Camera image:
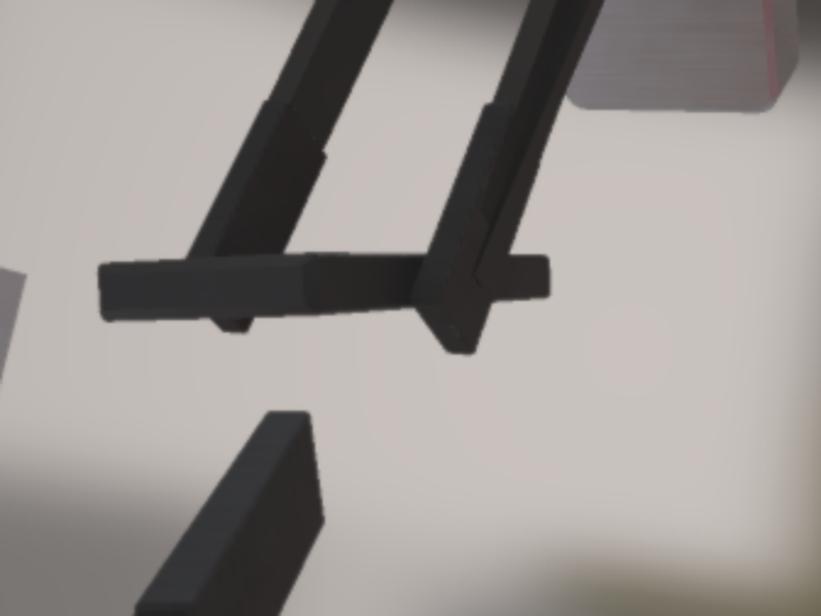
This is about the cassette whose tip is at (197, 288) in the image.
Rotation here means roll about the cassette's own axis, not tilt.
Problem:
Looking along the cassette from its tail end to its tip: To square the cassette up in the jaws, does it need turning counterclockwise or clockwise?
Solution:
counterclockwise
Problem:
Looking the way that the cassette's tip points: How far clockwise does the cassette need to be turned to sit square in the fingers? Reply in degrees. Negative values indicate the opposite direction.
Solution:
-6
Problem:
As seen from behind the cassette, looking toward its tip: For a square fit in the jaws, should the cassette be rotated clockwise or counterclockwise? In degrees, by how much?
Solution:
counterclockwise, 6°
